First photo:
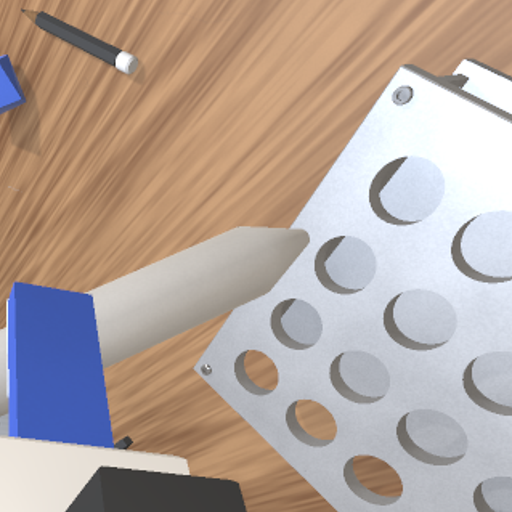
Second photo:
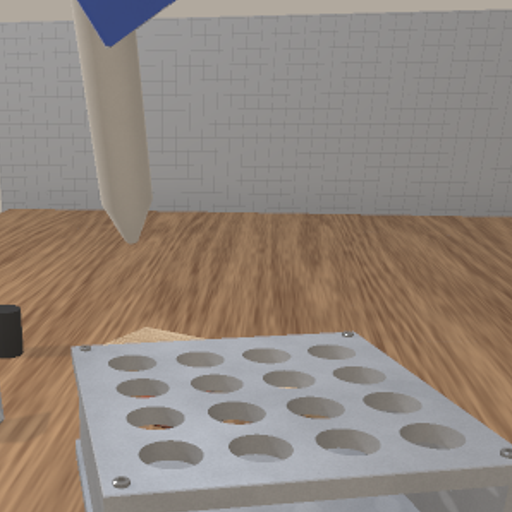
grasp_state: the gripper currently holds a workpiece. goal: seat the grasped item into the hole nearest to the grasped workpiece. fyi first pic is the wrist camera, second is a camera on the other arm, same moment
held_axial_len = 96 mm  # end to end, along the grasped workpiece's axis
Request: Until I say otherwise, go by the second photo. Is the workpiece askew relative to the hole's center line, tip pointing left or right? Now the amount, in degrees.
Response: right, 6°

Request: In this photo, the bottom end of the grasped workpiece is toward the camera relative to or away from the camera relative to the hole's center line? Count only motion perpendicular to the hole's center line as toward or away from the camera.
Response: toward

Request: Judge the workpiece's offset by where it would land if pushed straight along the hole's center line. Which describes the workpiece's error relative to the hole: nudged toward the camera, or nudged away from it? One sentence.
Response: It's nudged toward the camera.

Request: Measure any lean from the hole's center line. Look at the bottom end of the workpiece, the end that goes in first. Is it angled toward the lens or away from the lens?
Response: away

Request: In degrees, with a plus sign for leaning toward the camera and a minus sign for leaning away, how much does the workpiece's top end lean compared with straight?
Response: +20°
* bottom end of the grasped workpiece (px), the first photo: x=302, y=237
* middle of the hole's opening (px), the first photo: x=404, y=191
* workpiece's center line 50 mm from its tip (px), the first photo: x=127, y=315
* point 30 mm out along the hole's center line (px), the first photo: x=352, y=209
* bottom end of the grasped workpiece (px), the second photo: x=132, y=240
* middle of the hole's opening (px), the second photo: x=132, y=363
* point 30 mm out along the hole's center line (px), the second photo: x=131, y=287
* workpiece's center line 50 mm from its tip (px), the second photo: x=114, y=101
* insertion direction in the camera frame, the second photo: [0.01, 0.92, 0.38]
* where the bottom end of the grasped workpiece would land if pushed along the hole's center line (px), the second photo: x=133, y=367
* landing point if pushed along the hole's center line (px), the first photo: x=392, y=204
